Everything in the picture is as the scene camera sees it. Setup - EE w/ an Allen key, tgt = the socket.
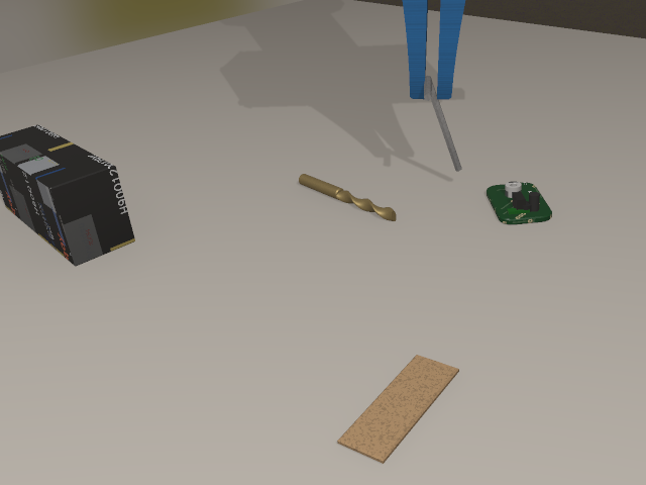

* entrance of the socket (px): (513, 184)
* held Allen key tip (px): (458, 169)
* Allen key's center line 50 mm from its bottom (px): (428, 81)
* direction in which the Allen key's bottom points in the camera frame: [0.38, 0.76, 0.53]
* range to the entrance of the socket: 35.4 cm
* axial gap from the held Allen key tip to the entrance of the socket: 1.9 mm
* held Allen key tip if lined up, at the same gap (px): (513, 180)
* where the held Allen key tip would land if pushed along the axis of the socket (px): (458, 173)
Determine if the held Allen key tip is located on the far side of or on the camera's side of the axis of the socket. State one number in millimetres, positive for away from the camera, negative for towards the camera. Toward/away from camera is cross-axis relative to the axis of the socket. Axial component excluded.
15.0
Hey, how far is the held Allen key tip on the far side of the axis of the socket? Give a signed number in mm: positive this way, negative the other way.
15.0
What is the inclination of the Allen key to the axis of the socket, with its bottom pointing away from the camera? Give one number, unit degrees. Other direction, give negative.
9.0
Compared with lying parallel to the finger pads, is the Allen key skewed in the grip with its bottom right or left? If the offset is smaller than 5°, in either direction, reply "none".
right
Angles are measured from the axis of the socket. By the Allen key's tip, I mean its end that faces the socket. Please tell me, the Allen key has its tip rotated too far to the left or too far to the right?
Too far to the right.
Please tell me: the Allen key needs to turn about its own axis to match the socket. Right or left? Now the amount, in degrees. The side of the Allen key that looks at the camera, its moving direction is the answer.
Can't tell exactly from this view: somewhere between 4.0° left and 61.0° right. A closer look or another angle would help.
